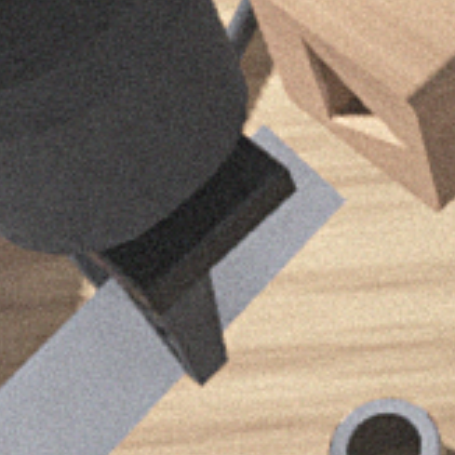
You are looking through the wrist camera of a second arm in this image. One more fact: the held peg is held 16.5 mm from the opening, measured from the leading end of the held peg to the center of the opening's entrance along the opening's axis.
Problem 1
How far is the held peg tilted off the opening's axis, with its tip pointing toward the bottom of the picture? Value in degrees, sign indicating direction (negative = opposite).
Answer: -3
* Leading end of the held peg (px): (299,168)
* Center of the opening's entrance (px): (345,102)
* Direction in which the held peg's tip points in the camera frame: [0.60, -0.70, 0.39]
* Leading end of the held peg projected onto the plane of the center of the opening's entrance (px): (361,111)
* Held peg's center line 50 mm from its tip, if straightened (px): (94,355)
